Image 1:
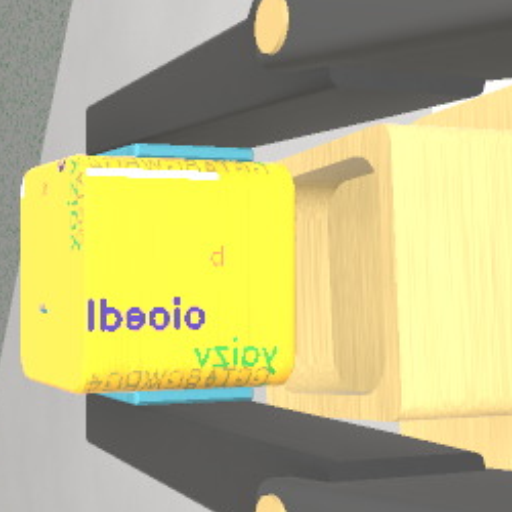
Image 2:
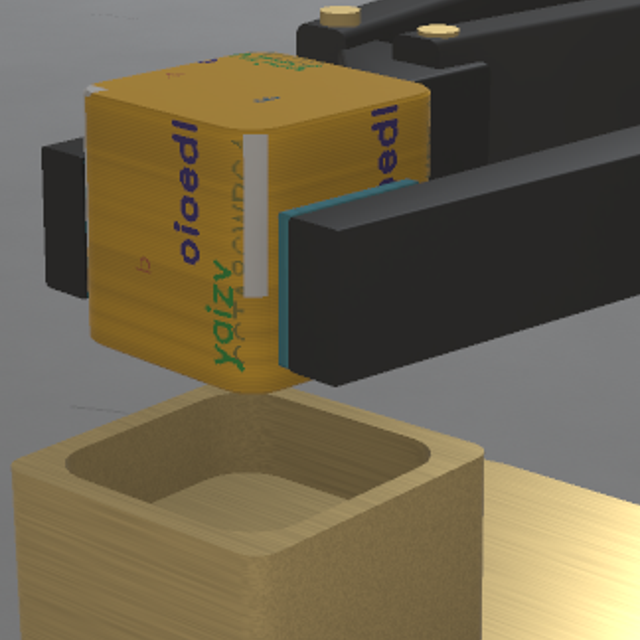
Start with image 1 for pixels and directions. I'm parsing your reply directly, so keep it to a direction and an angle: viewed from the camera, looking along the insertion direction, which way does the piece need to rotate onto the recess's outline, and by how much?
counterclockwise 4°

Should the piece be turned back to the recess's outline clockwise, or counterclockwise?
counterclockwise

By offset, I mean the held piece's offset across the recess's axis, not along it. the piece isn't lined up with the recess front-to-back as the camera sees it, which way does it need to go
back, away from the camera

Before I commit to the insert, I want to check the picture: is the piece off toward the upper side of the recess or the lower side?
It's off toward the upper side in the picture.
